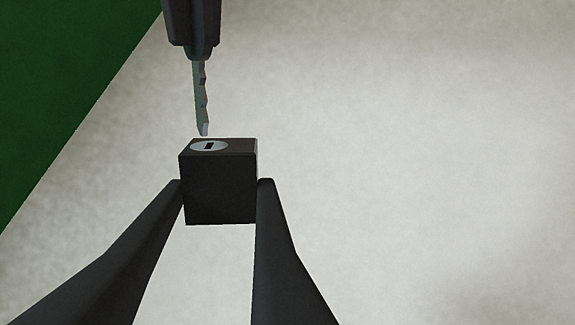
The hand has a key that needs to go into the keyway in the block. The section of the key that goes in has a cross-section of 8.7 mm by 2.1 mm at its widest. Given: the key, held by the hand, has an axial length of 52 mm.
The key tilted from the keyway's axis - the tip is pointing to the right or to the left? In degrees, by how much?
0°
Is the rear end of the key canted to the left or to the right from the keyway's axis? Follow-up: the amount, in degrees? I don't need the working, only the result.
0°
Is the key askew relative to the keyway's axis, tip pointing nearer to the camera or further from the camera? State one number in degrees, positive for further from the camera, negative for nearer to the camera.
-1
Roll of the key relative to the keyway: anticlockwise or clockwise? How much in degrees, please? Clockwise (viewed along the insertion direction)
anticlockwise, 30°
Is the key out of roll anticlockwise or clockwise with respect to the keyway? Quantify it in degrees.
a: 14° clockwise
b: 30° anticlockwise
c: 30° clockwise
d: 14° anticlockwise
b
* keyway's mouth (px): (209, 145)
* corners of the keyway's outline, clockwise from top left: (207, 142), (214, 142), (210, 149), (203, 149)
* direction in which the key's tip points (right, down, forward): [-0.01, 0.95, 0.32]
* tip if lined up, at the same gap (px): (208, 135)
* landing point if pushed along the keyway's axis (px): (204, 146)
